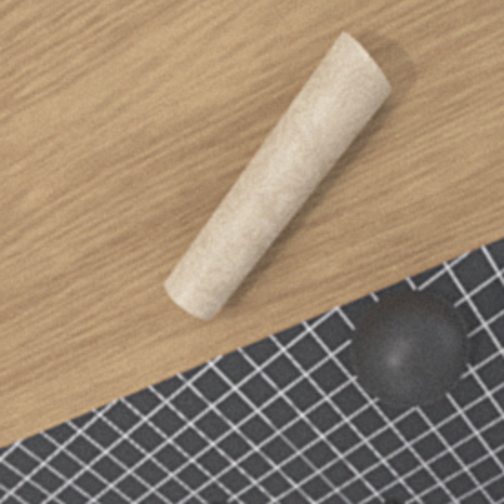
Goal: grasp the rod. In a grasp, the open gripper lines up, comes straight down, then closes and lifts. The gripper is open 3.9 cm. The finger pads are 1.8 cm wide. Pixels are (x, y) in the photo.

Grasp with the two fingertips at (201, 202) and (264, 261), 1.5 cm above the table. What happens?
It's held firmly, and lifts cleanly.
